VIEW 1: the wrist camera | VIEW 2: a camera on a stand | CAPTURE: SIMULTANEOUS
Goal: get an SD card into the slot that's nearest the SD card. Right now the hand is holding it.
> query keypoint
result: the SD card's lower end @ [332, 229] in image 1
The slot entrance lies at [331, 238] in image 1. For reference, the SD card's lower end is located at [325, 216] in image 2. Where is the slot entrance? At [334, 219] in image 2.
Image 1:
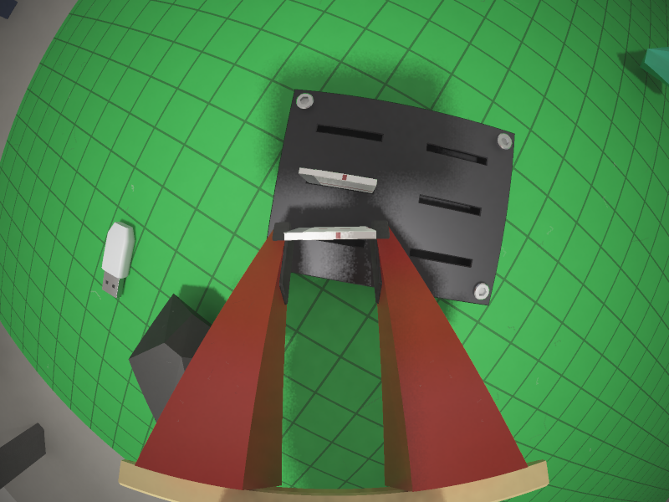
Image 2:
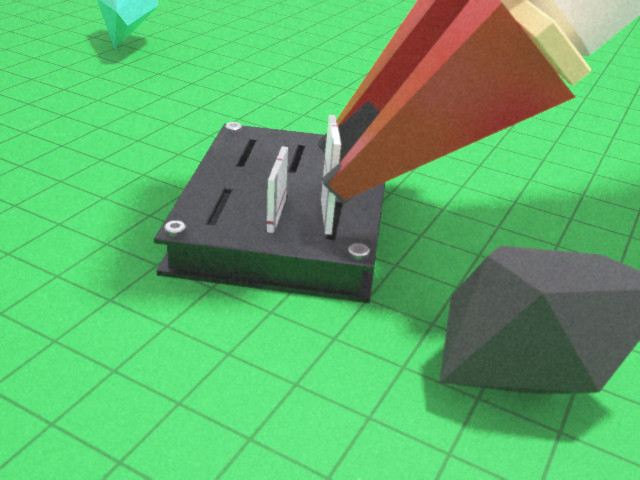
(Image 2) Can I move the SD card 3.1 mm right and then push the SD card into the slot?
Not yet. Swing the SD card's back end 3° closer to the camera, pivoting on its leading end. Roll it 11° clockwise, as seen from its back end. Then make that move, and slide it straight in.
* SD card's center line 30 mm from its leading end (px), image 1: [330, 235]
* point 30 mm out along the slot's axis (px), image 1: [322, 243]
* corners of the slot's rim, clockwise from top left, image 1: [299, 229], [364, 240], [363, 247], [297, 236]
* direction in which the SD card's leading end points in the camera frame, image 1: [0.01, -0.11, 0.99]
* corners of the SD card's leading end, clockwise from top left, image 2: [320, 200], [326, 200], [331, 234], [324, 234]
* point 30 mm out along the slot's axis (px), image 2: [341, 139]
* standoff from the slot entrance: 0.8 mm
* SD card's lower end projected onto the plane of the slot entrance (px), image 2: [325, 218]
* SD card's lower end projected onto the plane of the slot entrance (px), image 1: [332, 229]

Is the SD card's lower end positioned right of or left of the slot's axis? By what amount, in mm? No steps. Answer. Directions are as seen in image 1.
right, 0.5 mm
